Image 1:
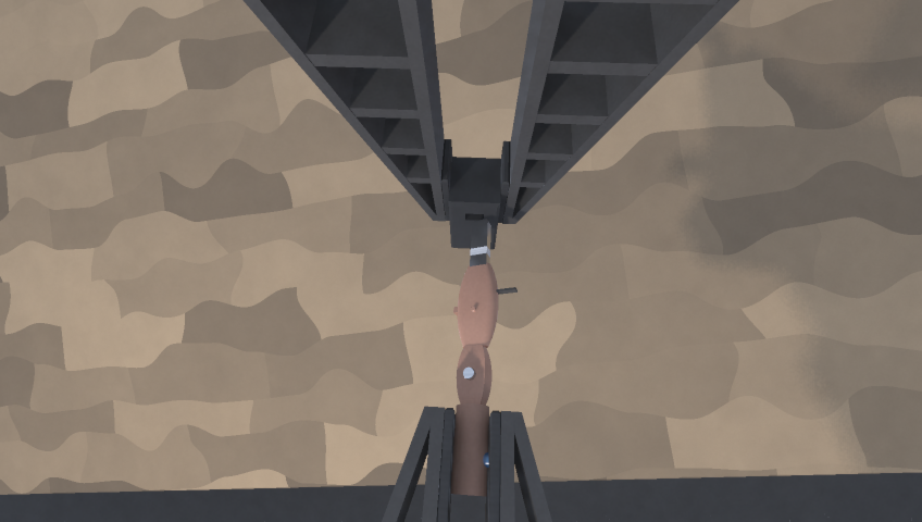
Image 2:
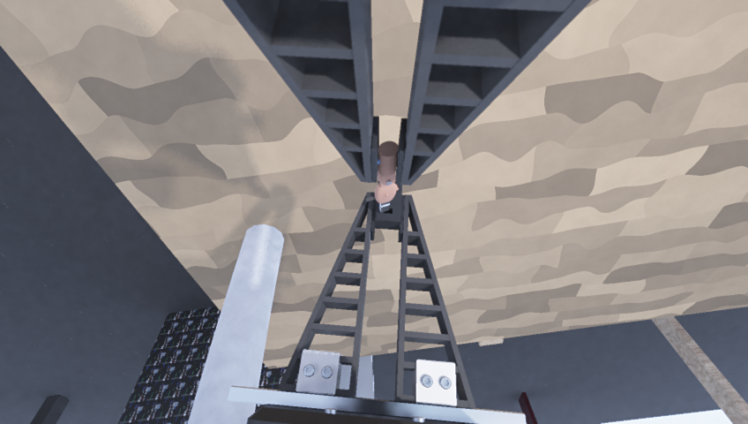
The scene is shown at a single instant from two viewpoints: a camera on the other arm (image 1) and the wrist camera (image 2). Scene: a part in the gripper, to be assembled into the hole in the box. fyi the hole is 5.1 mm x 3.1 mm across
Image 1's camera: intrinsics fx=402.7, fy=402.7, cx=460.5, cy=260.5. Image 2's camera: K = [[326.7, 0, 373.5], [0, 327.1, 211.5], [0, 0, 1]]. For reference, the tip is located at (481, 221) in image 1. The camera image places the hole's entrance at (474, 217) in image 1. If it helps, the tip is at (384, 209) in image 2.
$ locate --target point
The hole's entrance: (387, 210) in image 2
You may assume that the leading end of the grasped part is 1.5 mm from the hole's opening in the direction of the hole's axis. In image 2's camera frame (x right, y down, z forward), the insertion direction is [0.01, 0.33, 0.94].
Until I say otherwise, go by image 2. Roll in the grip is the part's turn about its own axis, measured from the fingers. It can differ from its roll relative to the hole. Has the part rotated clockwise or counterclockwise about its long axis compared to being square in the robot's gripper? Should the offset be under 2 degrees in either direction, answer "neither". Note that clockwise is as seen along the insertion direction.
Counterclockwise
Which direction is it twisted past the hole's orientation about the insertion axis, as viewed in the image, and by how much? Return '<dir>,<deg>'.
counterclockwise,23
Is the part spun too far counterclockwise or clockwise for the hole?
Counterclockwise
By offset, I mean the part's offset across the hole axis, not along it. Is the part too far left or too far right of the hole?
left
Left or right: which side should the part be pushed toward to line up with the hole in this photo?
right
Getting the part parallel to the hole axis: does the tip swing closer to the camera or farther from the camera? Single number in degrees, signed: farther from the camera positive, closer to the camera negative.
-1
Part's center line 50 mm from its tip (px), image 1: (472, 409)
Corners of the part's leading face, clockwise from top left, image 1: (474, 221), (486, 218), (489, 222), (477, 225)
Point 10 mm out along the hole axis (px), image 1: (473, 247)
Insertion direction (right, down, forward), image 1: [0.06, -0.87, 0.48]
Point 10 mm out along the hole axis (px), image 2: (388, 204)
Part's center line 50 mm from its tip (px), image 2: (387, 168)
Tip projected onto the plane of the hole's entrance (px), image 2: (384, 210)
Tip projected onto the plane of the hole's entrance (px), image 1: (482, 217)
